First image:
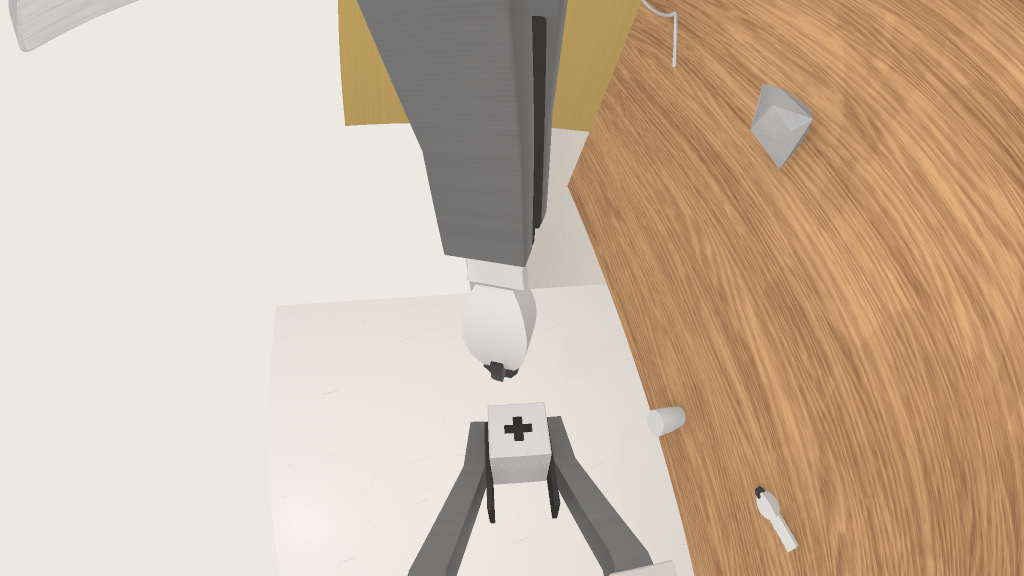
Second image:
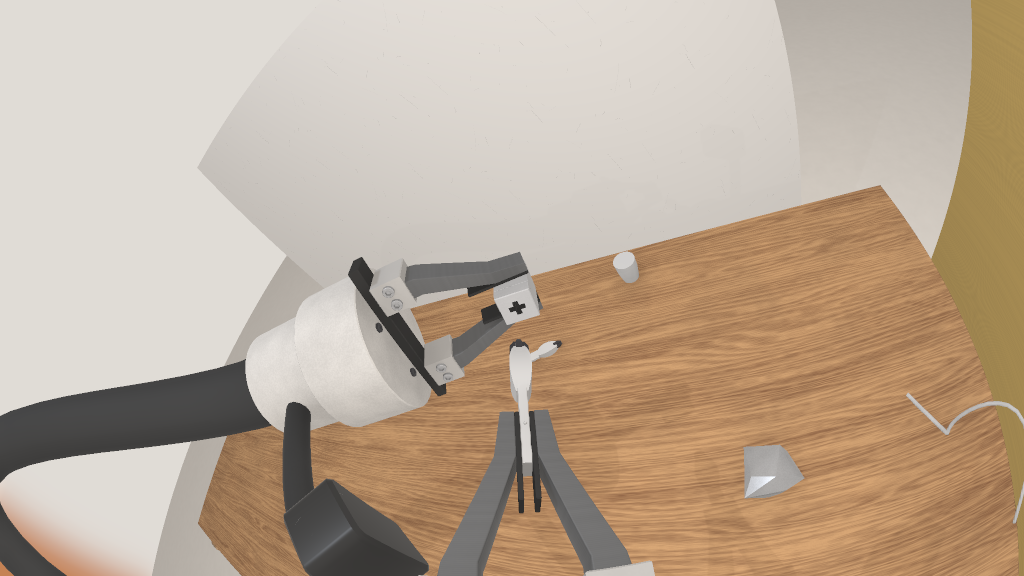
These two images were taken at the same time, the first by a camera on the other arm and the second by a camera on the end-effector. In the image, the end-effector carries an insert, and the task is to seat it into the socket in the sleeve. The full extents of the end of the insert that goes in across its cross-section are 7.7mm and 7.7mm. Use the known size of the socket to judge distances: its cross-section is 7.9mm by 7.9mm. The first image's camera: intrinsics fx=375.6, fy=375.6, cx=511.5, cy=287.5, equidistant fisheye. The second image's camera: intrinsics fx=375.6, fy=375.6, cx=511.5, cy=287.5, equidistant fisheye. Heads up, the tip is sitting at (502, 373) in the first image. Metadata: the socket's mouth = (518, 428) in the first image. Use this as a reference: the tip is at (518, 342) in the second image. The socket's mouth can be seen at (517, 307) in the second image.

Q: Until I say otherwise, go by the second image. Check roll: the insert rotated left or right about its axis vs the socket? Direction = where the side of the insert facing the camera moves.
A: right
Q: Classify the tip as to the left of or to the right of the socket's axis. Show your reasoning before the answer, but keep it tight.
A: Tip at (518, 342), socket at (517, 307)
Gap along the axis ≈ 27.5 mm
Pushed straight in, it lands at (515, 302)
Its miss has a component of 1.7 px left
Scale that way ≈ 2.14 px/mm
Offset = 1.7 / 2.14 = 0.8 mm
So: left
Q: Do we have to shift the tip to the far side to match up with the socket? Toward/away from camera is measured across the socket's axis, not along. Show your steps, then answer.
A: The second image: tip at (518, 342), socket at (517, 307)
The first image: tip at (502, 373), socket at (518, 428)
Let g be the gap along the axis, d the offset away from the second image's camera, and s the offset to the right in the second image
s ≈ -0.8 mm
In the second image it looks 14.2 mm out along the axis: 0.62 g + 0.79 d = 14.2
In the first image it looks -3.6 mm across the axis (right is positive): 0.98 d + 0.2 s = -3.6
Solving: g = 27.4 mm, d = -3.5 mm
So: yes
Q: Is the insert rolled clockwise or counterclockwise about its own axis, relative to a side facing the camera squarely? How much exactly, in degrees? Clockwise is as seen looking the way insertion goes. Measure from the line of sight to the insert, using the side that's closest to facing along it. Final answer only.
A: clockwise, 2 degrees
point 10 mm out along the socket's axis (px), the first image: (518, 411)
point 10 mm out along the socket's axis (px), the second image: (518, 321)
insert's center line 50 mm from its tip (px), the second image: (526, 449)
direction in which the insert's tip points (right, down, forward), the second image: [-0.04, -0.58, 0.82]
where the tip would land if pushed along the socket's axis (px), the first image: (505, 428)
